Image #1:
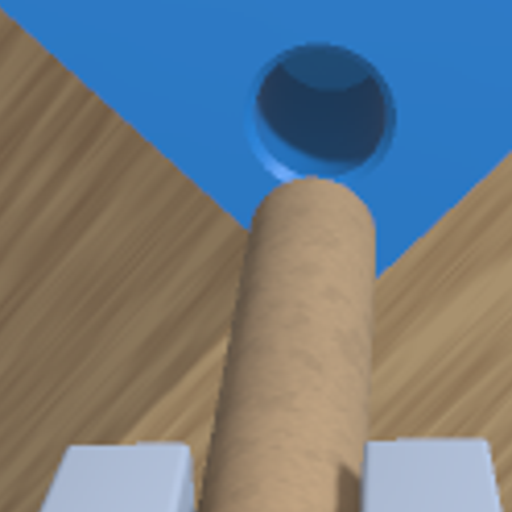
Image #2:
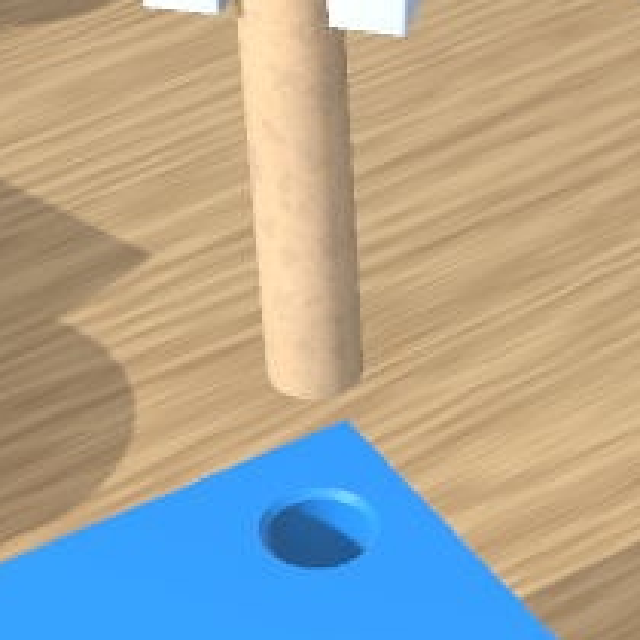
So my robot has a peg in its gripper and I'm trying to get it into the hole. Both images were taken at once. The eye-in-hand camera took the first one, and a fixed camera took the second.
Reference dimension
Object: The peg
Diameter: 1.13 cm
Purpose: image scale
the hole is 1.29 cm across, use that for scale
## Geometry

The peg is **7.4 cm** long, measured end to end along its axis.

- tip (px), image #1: (312,238)
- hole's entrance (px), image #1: (319,118)
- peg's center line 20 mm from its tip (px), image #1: (302,334)
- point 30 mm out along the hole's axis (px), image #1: (305,235)
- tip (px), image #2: (314,368)
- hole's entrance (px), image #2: (319,527)
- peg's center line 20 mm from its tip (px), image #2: (305,228)
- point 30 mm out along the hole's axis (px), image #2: (305,333)
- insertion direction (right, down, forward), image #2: [-0.02, 0.66, 0.75]
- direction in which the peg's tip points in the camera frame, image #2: [-0.02, 0.66, 0.75]
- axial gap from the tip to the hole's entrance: 22.1 mm
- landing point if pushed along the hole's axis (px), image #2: (324,508)
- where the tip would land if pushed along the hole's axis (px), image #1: (322,152)
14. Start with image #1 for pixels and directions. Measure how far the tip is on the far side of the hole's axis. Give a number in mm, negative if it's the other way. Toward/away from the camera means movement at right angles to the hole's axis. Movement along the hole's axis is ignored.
3.4
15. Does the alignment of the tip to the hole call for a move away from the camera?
no
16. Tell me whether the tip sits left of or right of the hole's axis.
right
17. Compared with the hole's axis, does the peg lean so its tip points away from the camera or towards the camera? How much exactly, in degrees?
0°
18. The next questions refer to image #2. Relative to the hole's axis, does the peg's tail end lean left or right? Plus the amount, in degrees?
0°
